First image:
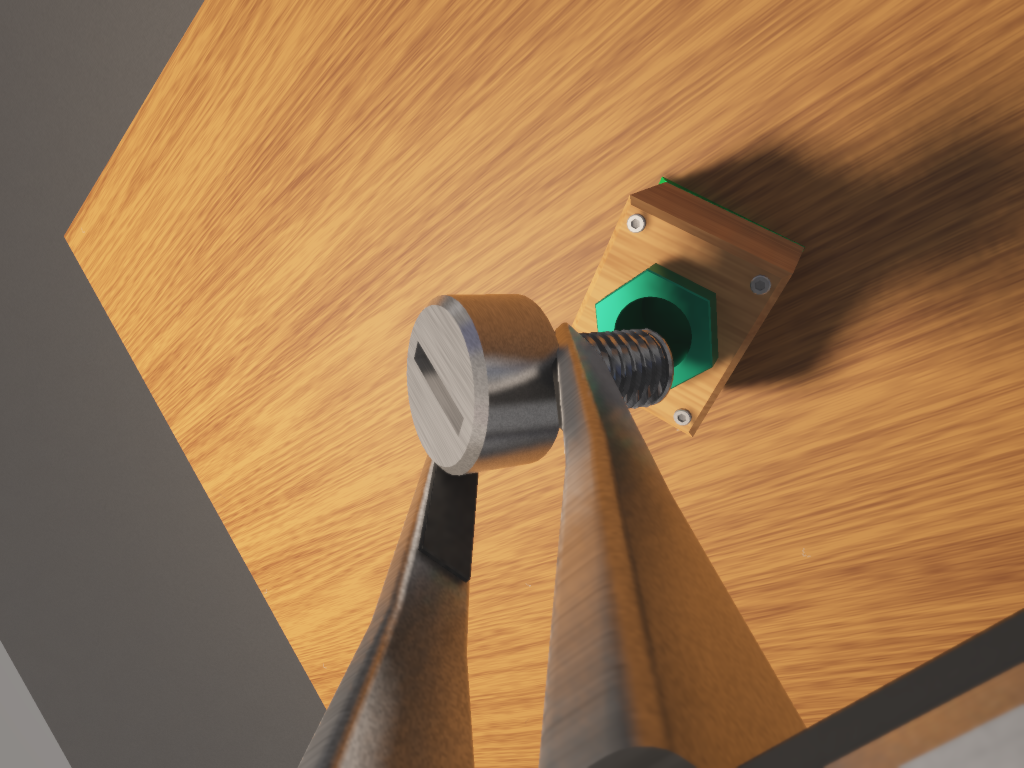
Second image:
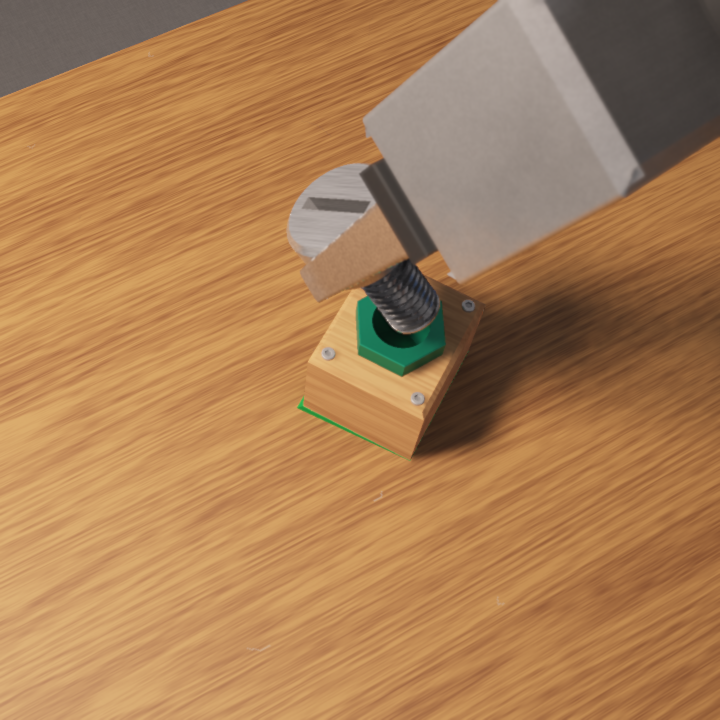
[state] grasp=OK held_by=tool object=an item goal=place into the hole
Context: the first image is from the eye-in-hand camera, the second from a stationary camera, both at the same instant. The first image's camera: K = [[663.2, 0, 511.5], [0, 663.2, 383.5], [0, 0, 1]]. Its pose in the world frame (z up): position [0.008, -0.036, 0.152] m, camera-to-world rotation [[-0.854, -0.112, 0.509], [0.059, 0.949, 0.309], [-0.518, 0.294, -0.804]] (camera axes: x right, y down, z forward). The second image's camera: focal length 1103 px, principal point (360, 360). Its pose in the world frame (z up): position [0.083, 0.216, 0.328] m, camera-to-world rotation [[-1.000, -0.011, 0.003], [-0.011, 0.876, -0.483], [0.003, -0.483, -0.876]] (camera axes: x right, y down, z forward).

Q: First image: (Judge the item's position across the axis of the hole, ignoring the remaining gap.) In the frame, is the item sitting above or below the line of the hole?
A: Below
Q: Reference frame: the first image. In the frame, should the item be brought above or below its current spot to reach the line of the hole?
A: Above
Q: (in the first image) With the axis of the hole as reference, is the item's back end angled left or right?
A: left
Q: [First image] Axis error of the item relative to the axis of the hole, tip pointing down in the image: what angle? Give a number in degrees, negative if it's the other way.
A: +7
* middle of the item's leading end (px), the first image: (648, 367)
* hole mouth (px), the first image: (651, 335)
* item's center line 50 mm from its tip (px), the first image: (473, 383)
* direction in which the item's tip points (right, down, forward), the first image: [0.86, -0.08, 0.50]
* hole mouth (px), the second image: (401, 322)
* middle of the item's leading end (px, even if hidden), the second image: (415, 311)
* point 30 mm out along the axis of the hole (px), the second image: (412, 280)
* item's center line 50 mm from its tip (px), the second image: (348, 222)
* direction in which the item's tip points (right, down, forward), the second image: [0.47, 0.54, 0.70]
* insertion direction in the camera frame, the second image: [-0.09, 0.44, 0.89]
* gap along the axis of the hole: 15.3 mm
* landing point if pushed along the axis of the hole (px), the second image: (410, 331)
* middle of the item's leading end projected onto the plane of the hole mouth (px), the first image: (663, 349)
